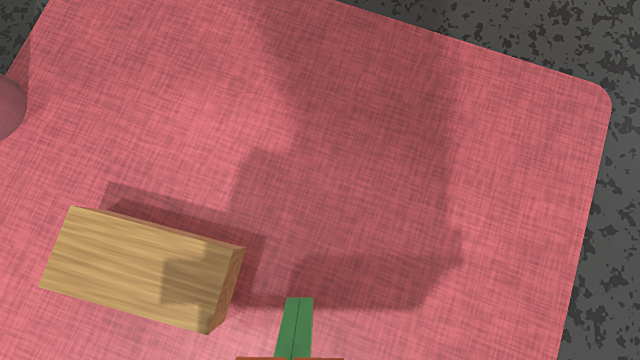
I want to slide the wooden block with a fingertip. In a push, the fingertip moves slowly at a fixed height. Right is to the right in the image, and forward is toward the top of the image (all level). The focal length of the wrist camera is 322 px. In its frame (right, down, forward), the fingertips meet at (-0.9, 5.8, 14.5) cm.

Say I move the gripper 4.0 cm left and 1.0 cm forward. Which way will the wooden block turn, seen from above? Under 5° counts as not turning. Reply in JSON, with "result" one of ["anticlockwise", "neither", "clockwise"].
{"result": "neither"}

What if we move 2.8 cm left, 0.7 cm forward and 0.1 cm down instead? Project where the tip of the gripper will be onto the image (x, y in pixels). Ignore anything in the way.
(240, 291)

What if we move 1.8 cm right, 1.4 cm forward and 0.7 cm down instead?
(338, 274)

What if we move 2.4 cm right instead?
(352, 308)
